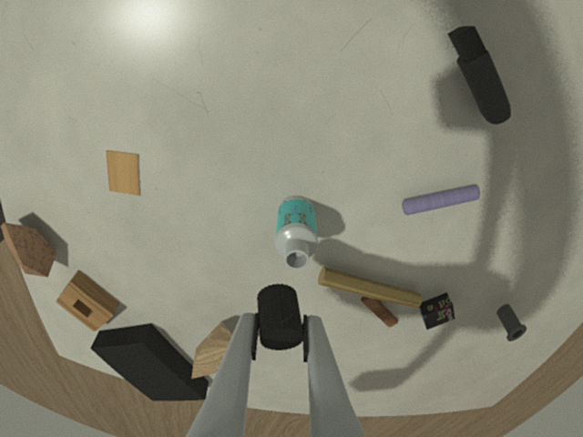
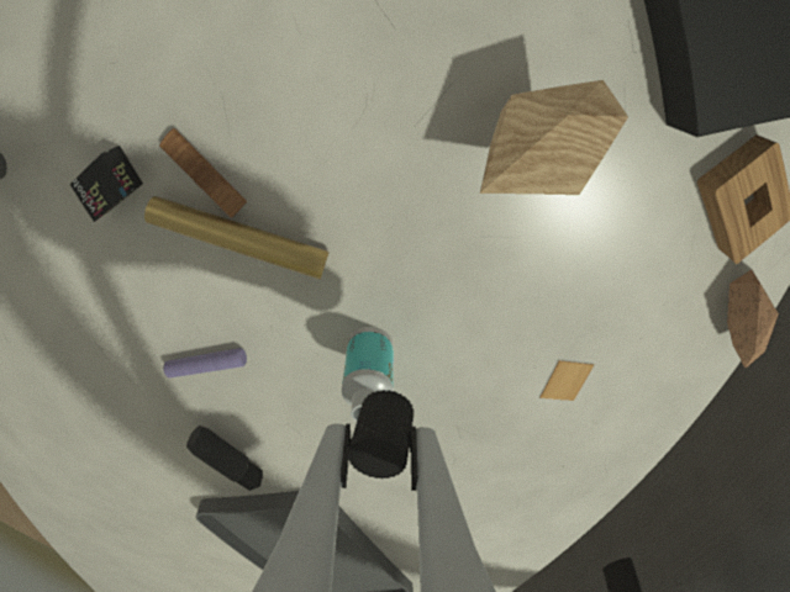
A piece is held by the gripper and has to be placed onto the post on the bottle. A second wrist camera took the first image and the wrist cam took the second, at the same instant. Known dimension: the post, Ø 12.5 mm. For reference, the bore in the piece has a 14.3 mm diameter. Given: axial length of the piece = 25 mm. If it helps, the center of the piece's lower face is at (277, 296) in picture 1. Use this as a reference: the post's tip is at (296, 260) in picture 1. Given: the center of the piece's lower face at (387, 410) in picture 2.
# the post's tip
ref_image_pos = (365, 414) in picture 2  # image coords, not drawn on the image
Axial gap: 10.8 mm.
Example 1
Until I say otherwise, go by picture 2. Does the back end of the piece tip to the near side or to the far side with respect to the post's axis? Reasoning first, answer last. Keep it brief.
If it were straight, the piece would be seen about 47° from end-on
It's seen about 42° from end-on
Its back end leans 47 - 42 = 5° to the near side, so its leading end points to the far side
Answer: Near side
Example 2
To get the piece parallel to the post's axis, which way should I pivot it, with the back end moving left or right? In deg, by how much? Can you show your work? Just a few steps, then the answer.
Leading end at (387, 410)
20 mm back along its center line: (379, 448)
If it were straight, that would be at (386, 452)
The difference has a component of 7.7 px left
At about 2.94 px/mm, that's 7.7 / 2.94 = 2.6 mm
Its back end leans asin(2.6 / 20) = 7° that way, so its leading end points right
Answer: Right, 7°
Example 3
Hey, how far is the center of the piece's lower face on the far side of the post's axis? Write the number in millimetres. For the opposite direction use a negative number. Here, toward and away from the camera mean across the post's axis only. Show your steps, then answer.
Picture 2: leading end at (387, 410), post at (365, 414)
Picture 1: leading end at (277, 296), post at (296, 260)
Let g be the gap along the axis, d the offset away from picture 2's camera, and s the offset to the right in picture 2
s ≈ 8.8 mm
In picture 2 it looks -2.4 mm out along the axis: 0.75 g + 0.67 d - 0.02 s = -2.4
In picture 1 it looks 18.1 mm out along the axis: 0.64 g - 0.77 d - 0.06 s = 18.1
Solving: g = 10.7 mm, d = -15.3 mm
Answer: -15.3
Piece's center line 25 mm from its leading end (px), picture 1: (282, 339)
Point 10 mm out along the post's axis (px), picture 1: (296, 273)
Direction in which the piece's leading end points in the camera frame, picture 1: [-0.13, -0.60, 0.79]
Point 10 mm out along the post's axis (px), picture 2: (364, 433)
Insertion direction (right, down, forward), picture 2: [-0.01, -0.52, 0.85]
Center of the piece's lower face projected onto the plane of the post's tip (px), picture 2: (388, 390)
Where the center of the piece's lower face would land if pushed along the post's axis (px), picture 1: (277, 281)
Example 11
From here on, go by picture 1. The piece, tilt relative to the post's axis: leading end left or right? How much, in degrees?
Left, 7°
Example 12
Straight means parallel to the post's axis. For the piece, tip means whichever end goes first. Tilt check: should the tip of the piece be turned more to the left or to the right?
right
